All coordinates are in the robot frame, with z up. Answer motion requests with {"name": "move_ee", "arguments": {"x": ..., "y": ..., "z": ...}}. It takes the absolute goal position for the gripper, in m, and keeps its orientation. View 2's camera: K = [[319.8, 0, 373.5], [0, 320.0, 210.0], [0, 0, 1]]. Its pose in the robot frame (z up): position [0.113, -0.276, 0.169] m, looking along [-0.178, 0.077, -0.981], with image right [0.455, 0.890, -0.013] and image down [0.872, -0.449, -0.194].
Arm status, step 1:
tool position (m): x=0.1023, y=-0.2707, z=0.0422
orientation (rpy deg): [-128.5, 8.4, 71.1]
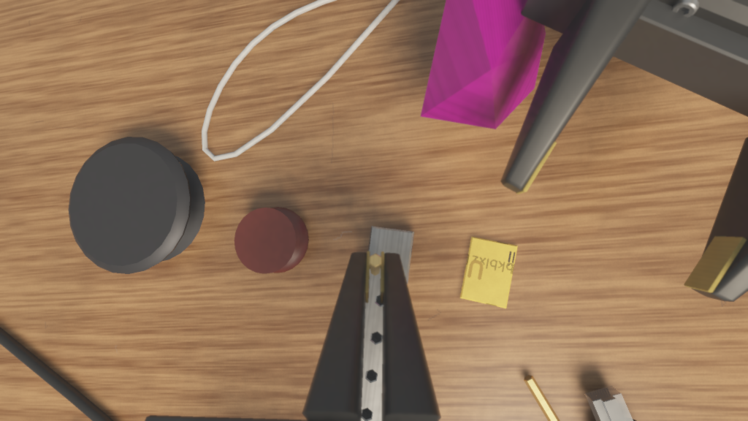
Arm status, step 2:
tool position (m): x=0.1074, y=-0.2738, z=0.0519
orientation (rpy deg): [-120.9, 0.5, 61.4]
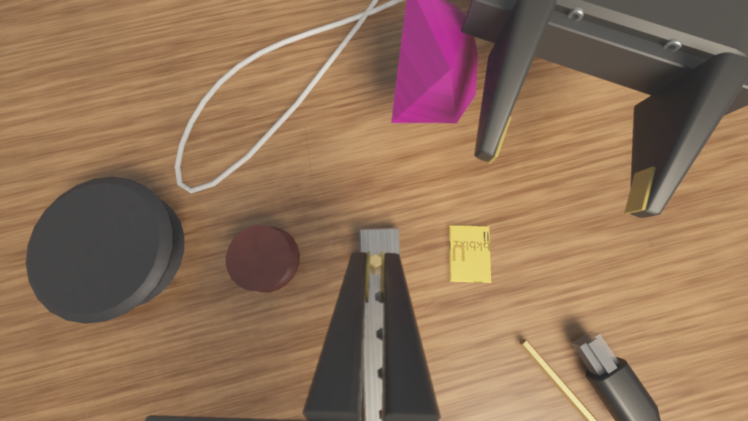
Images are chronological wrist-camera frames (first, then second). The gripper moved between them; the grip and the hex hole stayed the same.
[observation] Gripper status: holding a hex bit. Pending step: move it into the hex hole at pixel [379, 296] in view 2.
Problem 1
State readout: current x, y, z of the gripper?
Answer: x=0.1074, y=-0.2738, z=0.0519
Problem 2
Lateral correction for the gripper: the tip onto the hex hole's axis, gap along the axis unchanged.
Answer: {"name": "move_ee", "arguments": {"x": 0.1192, "y": -0.2773, "z": 0.0519}}
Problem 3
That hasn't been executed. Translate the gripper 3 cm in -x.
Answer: {"name": "move_ee", "arguments": {"x": 0.0774, "y": -0.2738, "z": 0.0519}}
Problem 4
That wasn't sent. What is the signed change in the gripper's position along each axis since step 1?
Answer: x=0.0051, y=-0.0031, z=0.0097
